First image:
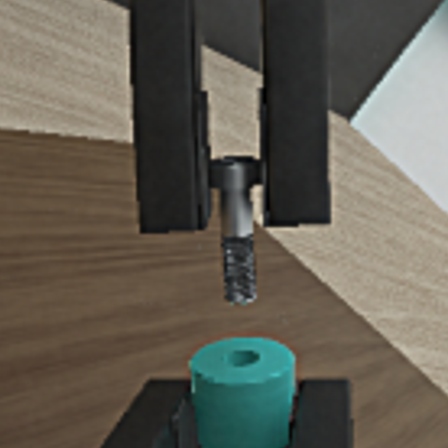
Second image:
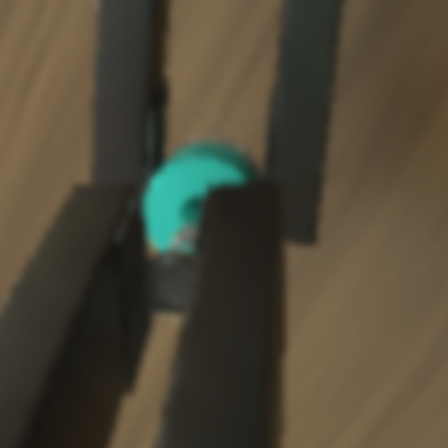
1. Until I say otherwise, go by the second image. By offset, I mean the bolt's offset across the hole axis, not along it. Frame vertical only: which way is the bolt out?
Toward the bottom
